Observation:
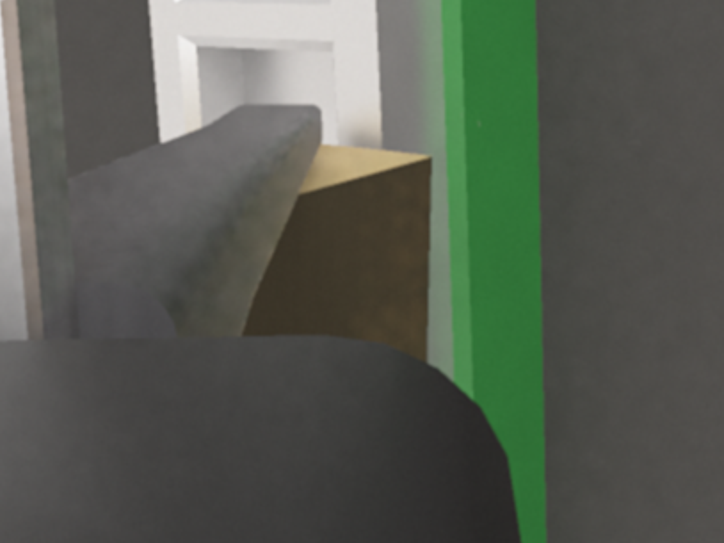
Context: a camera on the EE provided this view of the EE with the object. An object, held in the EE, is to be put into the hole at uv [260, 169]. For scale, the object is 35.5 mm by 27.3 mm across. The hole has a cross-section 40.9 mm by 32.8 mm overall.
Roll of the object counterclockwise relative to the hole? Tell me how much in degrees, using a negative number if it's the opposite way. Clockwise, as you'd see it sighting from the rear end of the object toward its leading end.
-2
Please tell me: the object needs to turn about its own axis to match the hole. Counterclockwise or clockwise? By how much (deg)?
counterclockwise, 2°
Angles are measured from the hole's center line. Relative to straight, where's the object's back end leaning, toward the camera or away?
It's leaning toward the camera.
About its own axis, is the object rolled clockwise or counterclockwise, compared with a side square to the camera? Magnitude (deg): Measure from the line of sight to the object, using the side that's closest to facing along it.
clockwise, 26°
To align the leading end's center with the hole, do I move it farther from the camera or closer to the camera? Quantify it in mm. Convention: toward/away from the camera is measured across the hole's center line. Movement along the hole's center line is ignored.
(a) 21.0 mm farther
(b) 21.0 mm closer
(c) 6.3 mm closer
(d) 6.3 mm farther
a
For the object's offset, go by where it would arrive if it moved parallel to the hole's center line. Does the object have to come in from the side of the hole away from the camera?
No
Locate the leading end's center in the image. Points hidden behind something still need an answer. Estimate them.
[353, 258]
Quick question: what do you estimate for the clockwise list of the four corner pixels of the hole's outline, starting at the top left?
[186, 46], [324, 53], [337, 298], [203, 271]
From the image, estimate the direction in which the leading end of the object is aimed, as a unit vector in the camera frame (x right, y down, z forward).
[0.43, -0.14, 0.89]
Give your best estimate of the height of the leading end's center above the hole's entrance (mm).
5.7 mm
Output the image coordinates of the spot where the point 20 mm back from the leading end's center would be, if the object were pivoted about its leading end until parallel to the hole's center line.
[260, 291]
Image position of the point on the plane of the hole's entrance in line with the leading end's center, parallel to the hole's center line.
[377, 250]
